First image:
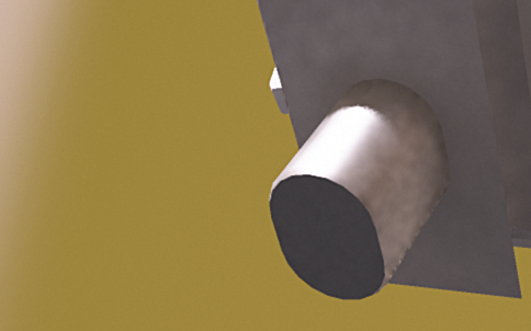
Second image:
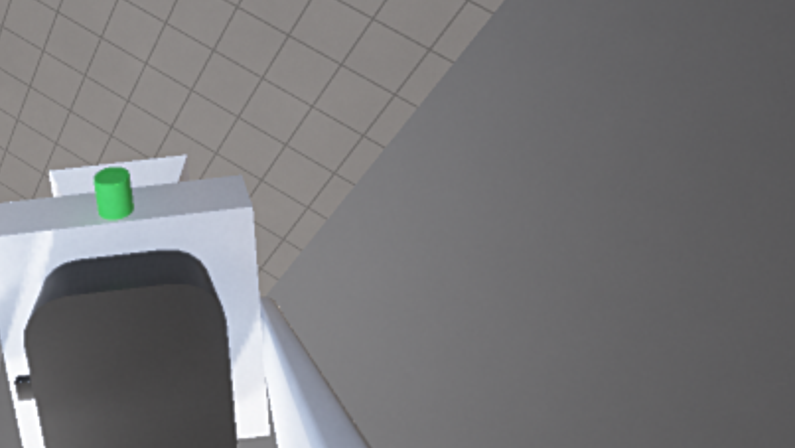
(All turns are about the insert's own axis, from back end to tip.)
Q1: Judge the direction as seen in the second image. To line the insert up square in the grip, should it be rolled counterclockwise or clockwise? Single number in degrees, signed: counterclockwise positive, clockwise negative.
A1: -6.9
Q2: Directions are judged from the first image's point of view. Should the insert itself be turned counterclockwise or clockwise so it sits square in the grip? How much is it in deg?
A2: counterclockwise, 6.9 degrees
